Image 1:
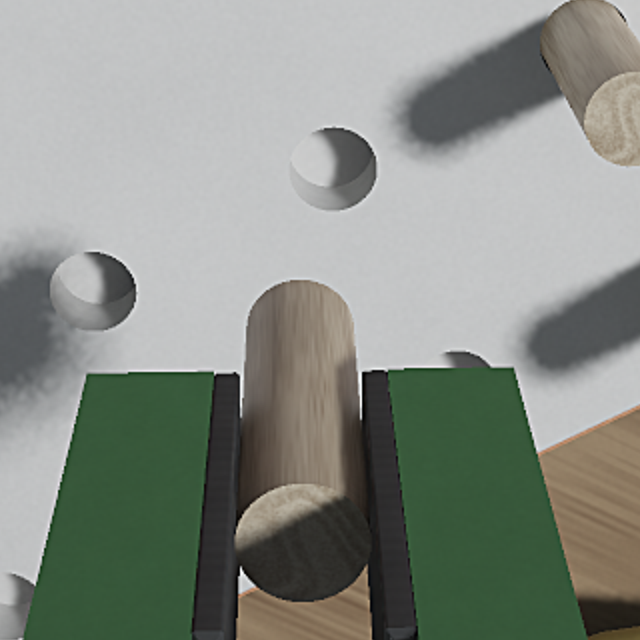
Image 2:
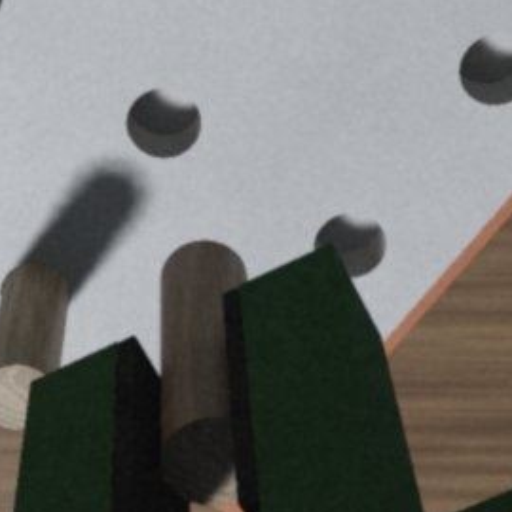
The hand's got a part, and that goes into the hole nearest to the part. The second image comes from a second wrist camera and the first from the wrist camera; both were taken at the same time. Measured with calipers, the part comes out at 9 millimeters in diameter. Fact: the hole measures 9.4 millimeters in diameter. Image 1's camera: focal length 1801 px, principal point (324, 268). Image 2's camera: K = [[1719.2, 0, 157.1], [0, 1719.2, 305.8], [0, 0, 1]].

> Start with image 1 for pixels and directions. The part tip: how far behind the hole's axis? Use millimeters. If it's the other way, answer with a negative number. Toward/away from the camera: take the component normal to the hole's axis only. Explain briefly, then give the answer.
Image 1: tip at (300, 329), hole at (333, 169)
Image 2: tip at (203, 279), hole at (163, 123)
Let g be the gap along the axis, d the offset away from image 1's camera, and s the offset to the right in image 1
s ≈ -4.2 mm
In image 1 it looks 12.9 mm out along the axis: 0.33 g + 0.94 d + 0.03 s = 12.9
In image 2 it looks 15.8 mm out along the axis: 0.37 g - 0.78 d + 0.5 s = 15.8
Solving: g = 44.6 mm, d = -1.8 mm
Answer: -1.8
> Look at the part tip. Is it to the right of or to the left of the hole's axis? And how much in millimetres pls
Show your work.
Tip at (300, 329), hole at (333, 169)
Gap along the axis ≈ 44.7 mm
Pushed straight in, it lands at (292, 156)
Its miss has a component of 39.7 px to the left
Scale that way ≈ 9.4 px/mm
Offset = 39.7 / 9.4 = 4.2 mm
Answer: Left, 4.2 mm
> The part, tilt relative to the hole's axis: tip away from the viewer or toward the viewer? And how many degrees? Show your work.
Tip at (300, 329)
30 mm back along its center line: (302, 509)
If it were straight, that would be at (308, 511)
The difference has a component of 1.9 px toward the viewer
At about 12.89 px/mm, that's 1.9 / 12.89 = 0.1 mm
Its back end leans asin(0.1 / 30) = 0° that way
Answer: 0 degrees
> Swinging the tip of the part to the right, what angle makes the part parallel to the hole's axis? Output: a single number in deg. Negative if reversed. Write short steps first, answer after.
Tip at (300, 329)
30 mm back along its center line: (302, 509)
If it were straight, that would be at (308, 511)
The difference has a component of 5.5 px to the left
At about 14.75 px/mm, that's 5.5 / 14.75 = 0.4 mm
Its back end leans asin(0.4 / 30) = 1° that way, so its tip points to the right
Answer: -1
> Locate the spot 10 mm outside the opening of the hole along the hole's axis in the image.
(336, 202)
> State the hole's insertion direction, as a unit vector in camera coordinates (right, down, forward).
[-0.03, -0.38, 0.92]
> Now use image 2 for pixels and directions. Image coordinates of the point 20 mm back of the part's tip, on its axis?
(209, 376)
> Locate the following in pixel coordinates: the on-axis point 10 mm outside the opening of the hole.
(163, 154)
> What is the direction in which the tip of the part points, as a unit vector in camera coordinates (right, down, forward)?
[0.00, -0.46, 0.89]
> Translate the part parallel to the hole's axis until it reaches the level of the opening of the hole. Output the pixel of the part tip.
(200, 119)
